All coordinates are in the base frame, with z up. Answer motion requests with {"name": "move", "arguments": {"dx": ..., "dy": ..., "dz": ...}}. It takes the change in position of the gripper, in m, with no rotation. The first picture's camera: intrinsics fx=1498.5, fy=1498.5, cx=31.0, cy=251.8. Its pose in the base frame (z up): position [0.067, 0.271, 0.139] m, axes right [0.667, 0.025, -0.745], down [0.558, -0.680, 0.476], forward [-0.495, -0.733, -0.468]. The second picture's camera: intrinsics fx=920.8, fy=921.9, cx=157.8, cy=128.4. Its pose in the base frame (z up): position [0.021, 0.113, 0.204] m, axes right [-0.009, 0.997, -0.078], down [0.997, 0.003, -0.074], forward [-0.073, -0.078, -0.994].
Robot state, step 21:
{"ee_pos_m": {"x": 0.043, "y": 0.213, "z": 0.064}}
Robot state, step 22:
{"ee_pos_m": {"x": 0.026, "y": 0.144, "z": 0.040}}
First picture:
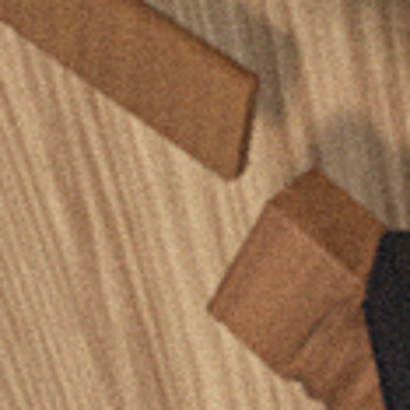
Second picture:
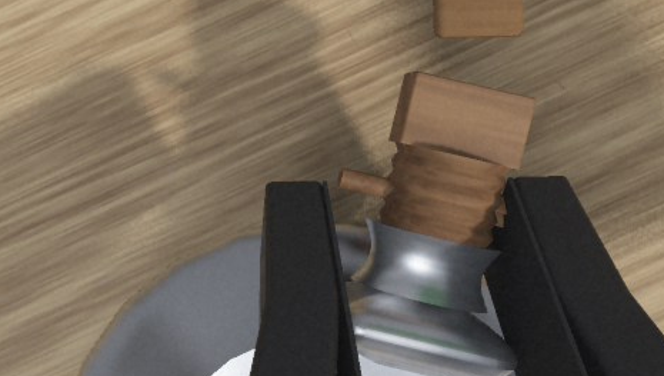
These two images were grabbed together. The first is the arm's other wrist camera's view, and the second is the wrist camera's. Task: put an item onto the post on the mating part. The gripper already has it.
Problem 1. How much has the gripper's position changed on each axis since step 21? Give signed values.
{"x": -0.017, "y": -0.069, "z": -0.024}
